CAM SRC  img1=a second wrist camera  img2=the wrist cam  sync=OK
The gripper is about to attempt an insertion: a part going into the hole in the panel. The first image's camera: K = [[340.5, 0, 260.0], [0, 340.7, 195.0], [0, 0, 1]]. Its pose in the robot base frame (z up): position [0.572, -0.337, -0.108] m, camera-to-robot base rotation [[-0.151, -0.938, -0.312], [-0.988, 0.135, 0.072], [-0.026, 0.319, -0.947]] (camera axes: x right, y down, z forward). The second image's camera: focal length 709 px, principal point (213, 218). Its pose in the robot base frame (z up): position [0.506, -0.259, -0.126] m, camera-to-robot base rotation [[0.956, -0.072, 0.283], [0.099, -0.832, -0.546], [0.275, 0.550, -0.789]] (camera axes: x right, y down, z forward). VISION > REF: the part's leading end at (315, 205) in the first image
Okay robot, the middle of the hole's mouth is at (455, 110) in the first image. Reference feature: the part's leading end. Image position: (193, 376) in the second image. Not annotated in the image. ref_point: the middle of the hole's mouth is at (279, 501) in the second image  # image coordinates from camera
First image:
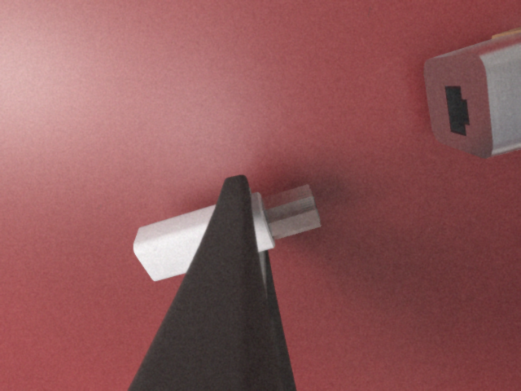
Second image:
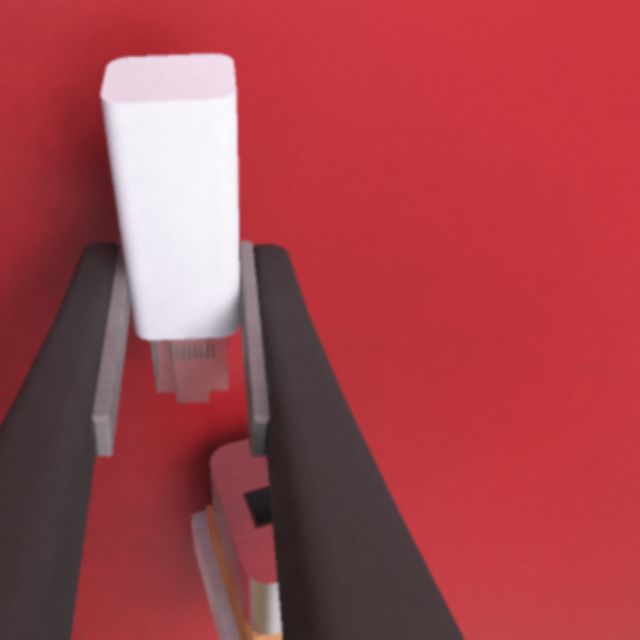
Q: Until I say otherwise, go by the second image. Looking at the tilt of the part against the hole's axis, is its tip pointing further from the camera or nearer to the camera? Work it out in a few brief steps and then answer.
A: If it were straight, the part would be seen about 42° from end-on
It's seen about 40° from end-on
Its tail end leans 42 - 40 = 2° nearer to the camera, so its tip points further from the camera
Answer: Further
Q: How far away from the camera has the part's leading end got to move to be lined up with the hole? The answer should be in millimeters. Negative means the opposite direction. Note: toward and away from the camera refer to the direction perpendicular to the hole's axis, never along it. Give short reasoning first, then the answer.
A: The second image: tip at (193, 376), hole at (279, 501)
The first image: tip at (315, 205), hole at (455, 110)
Let g be the gap along the axis, d the offset away from the second image's camera, and s the offset to the right in the second image
s ≈ -15.2 mm
In the second image it looks 18.5 mm out along the axis: 0.54 g + 0.84 d + 0.08 s = 18.5
In the first image it looks 40.6 mm out along the axis: 0.91 g + 0.37 d - 0.21 s = 40.6
Solving: g = 42.7 mm, d = -4.0 mm
Answer: 4.0
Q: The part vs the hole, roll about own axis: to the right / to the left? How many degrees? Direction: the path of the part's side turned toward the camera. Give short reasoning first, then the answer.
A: Across its tip, its midline runs from (157, 377) to (228, 374)
Matched to the hole, that would run from (158, 384) to (226, 367)
So it's rolled about 15° to the left
Answer: 15 deg left
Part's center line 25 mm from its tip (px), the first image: (236, 228)
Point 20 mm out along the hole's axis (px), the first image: (382, 132)
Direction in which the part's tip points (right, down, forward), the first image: [0.95, -0.29, -0.08]
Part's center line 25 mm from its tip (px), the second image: (183, 262)
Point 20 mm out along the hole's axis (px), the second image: (281, 440)
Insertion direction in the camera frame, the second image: [0.04, 0.81, 0.58]
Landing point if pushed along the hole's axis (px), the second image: (205, 522)
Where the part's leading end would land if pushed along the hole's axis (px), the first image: (462, 164)
